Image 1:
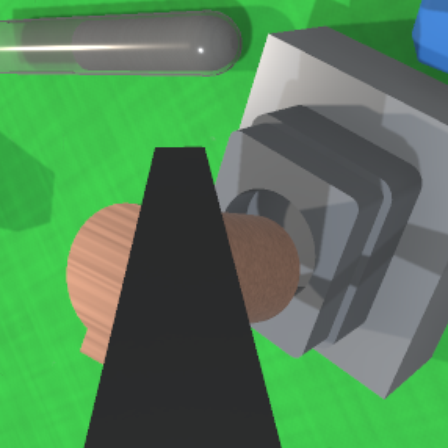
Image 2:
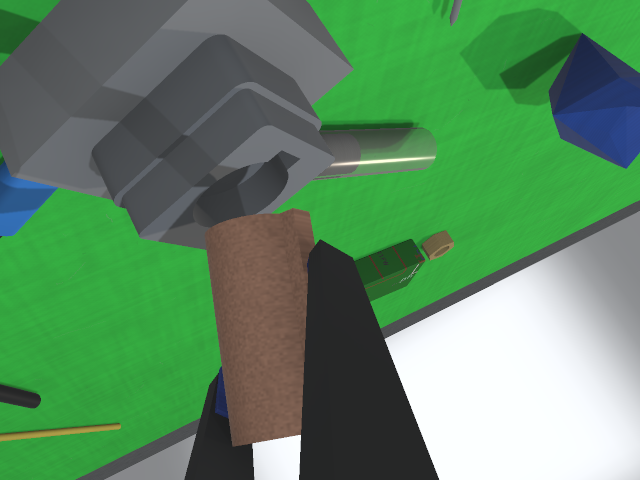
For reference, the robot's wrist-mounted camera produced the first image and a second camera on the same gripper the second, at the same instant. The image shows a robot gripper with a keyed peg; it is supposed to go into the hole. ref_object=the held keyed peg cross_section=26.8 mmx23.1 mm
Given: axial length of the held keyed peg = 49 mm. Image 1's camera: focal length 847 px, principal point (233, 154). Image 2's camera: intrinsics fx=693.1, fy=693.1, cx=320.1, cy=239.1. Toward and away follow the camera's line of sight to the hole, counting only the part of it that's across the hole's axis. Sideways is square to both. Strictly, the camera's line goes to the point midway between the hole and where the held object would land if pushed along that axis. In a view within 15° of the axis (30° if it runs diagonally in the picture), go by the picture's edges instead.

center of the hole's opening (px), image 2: (241, 196)
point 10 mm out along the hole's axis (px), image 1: (239, 257)
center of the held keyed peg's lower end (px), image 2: (252, 229)
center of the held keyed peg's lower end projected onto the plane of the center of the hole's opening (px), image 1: (279, 253)
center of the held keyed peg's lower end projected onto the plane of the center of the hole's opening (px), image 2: (232, 193)
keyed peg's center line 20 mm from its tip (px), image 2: (265, 311)
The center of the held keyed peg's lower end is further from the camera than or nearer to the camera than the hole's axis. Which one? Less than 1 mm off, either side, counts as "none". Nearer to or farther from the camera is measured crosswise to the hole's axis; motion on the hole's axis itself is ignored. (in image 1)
nearer
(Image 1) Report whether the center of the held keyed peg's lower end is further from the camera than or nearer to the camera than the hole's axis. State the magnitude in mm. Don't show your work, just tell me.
2.4 mm nearer
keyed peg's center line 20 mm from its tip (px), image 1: (206, 270)
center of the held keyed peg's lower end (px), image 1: (250, 268)
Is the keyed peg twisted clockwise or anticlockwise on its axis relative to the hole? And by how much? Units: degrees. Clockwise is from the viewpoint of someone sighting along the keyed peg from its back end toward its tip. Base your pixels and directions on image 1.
9 deg anticlockwise
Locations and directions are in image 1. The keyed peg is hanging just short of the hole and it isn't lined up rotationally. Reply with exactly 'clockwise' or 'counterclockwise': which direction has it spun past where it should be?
counterclockwise
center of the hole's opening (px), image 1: (266, 244)
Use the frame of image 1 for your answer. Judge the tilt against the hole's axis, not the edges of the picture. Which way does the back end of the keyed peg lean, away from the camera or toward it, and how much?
Toward the camera, 17 degrees.
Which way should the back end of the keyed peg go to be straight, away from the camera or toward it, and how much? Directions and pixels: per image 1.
Away from the camera, 17 degrees.
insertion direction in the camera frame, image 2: [-0.47, -0.81, 0.36]
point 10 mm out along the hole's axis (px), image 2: (259, 228)
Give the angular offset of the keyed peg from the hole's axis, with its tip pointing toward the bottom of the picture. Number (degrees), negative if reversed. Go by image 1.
10
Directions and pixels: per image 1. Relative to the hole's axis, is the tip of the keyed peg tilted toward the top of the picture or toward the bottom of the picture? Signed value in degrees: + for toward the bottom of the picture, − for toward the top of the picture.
10
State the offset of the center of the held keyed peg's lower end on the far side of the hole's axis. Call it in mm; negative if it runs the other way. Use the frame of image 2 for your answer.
-3.6
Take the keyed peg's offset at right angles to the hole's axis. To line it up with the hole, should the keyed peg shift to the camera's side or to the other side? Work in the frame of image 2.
the other side
